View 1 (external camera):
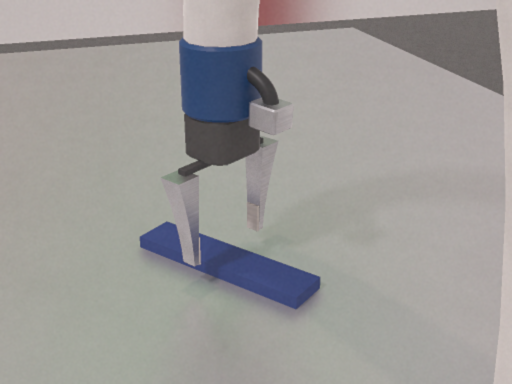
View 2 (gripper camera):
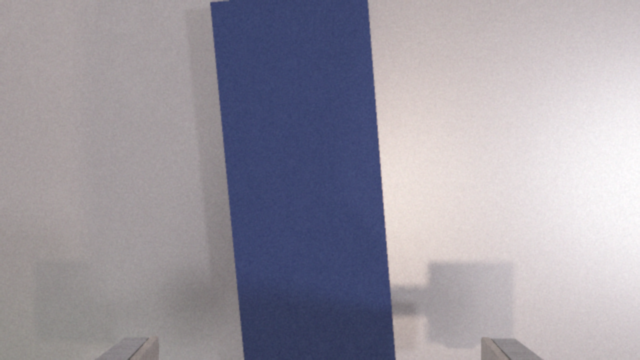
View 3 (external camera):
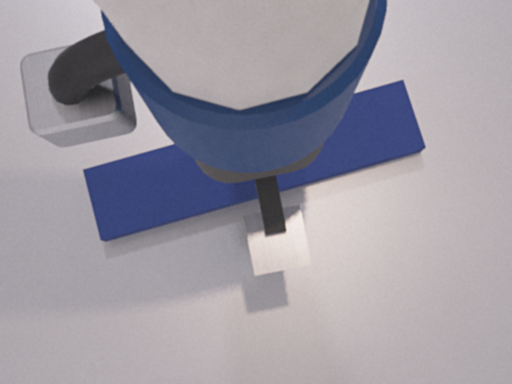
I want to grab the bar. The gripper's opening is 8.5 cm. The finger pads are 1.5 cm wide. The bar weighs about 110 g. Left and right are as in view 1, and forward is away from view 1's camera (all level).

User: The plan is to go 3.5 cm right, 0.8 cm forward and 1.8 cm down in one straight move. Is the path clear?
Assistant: No.
